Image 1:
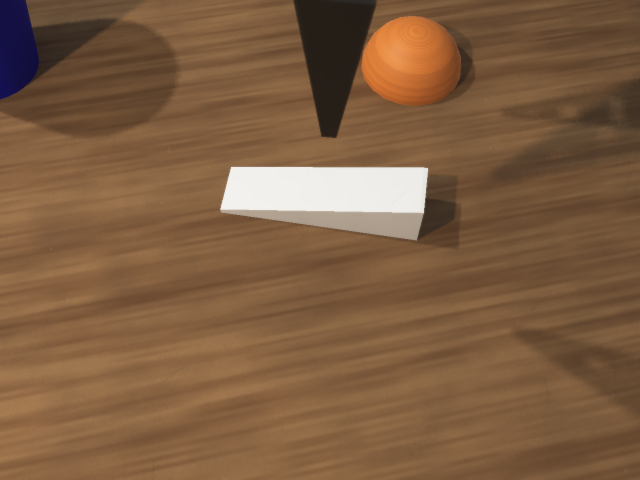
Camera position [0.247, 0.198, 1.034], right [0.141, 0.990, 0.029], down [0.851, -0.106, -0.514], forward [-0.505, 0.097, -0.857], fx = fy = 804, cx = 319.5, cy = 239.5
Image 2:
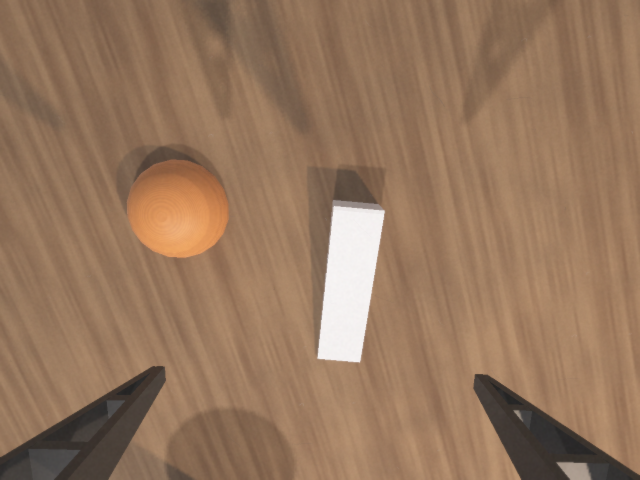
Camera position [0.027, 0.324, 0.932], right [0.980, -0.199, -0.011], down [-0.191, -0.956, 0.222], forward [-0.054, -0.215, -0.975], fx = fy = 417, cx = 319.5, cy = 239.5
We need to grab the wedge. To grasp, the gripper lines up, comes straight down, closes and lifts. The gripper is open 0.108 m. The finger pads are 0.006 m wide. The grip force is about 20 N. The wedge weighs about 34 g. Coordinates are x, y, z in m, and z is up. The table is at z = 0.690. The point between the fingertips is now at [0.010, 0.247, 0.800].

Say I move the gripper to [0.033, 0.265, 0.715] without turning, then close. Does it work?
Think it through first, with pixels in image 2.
Open fingertips: [256, 250] and [457, 255]
Their height above the table: 0.025 m
Way in: clear.
Between the pads: nothing. They close 0.004 m short of it.
Answer: No.
